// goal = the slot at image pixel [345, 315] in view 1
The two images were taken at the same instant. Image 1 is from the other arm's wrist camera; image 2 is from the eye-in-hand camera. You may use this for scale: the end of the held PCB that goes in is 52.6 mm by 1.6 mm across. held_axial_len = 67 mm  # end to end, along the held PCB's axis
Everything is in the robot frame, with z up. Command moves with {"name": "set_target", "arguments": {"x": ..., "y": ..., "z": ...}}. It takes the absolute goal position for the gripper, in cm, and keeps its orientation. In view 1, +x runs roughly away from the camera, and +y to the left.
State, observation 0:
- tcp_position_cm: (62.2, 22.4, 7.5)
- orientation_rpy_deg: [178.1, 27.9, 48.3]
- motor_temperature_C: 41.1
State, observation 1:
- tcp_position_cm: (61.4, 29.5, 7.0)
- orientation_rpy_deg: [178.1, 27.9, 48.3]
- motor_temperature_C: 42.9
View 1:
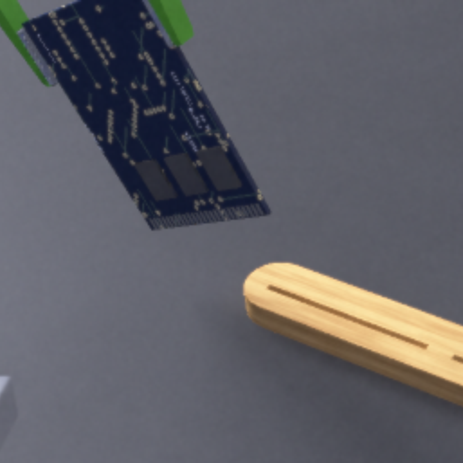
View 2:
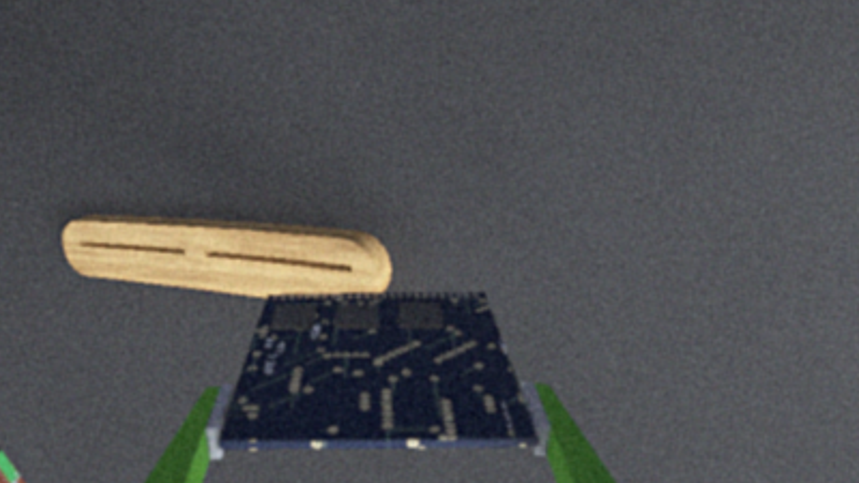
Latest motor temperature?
42.9 C
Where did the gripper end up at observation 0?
(62.2, 22.4, 7.5)
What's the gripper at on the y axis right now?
29.5 cm
